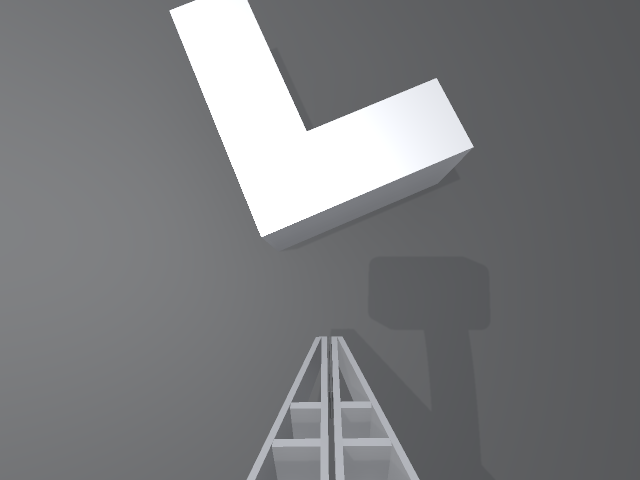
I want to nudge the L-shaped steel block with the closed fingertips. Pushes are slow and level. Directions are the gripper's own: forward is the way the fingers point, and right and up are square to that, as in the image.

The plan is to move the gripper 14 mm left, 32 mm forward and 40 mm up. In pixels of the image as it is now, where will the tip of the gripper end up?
[286, 197]

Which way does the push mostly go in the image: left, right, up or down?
up

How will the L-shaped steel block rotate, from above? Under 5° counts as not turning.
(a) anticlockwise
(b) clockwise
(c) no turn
b
